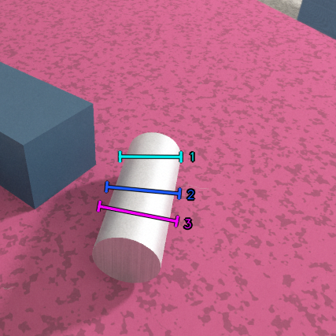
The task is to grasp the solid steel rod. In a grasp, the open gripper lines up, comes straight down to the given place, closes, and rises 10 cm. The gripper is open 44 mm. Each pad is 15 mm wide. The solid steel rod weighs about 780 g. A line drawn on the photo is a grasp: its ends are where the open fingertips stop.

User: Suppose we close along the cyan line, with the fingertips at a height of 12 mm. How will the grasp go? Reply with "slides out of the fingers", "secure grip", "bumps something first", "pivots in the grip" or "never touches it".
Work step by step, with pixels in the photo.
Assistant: Open fingertips: (120, 156) and (181, 156)
Way in: clear.
The fingers overlap it by 25 mm from their tips.
They meet a corner or a slope.
That's too steep for friction to hold.
Answer: slides out of the fingers
